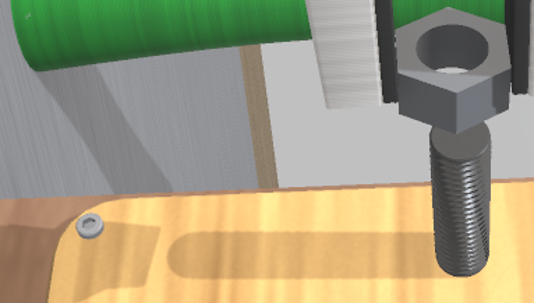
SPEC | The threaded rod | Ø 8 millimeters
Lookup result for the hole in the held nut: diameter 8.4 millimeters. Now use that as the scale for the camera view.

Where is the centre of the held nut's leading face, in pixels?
[451, 91]
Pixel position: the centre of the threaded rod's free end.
[460, 135]
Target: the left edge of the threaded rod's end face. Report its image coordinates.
[429, 136]
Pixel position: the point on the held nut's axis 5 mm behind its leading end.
[452, 60]
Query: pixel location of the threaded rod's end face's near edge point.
[460, 160]
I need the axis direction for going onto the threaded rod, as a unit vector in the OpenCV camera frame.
[0.06, 0.55, 0.83]
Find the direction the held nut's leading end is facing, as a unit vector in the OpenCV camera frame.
[0.02, 0.67, 0.74]
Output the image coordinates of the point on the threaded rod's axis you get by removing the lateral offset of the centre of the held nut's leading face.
[459, 82]
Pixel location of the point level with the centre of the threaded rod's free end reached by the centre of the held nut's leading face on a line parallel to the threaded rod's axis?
[453, 144]
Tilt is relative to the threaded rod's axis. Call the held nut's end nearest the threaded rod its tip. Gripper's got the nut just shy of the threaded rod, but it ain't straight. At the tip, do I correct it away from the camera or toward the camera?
Away
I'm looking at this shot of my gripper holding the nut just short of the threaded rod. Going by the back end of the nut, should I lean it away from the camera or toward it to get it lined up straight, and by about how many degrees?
Toward the camera, 9°
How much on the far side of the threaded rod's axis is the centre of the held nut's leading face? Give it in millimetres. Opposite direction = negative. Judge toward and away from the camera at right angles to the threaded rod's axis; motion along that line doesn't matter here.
-1.3
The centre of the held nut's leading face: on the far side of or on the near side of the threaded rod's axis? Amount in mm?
Near side, 1.3 mm
